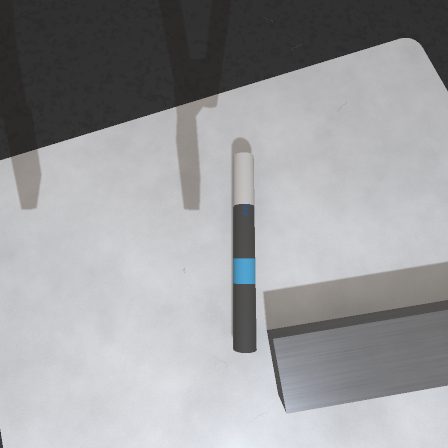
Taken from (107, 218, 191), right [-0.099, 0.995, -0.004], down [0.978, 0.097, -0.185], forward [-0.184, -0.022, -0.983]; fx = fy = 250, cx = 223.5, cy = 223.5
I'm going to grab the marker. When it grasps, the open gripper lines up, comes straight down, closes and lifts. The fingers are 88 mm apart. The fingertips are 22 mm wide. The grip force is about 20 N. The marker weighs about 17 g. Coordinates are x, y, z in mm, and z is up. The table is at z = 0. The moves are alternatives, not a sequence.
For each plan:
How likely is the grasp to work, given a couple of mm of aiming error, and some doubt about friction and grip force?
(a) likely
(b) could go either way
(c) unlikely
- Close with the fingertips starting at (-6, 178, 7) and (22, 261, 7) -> c
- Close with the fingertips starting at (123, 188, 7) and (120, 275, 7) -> a
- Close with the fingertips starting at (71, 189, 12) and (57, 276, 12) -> b
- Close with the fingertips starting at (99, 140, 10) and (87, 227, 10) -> c
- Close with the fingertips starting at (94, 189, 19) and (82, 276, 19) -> c
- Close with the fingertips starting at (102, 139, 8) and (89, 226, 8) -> c
